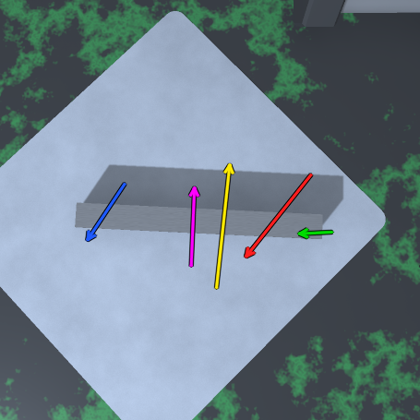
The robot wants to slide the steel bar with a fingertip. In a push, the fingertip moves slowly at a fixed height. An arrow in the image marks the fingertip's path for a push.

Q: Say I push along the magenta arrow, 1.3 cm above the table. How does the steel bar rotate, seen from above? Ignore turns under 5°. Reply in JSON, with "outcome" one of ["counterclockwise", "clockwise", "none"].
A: {"outcome": "clockwise"}
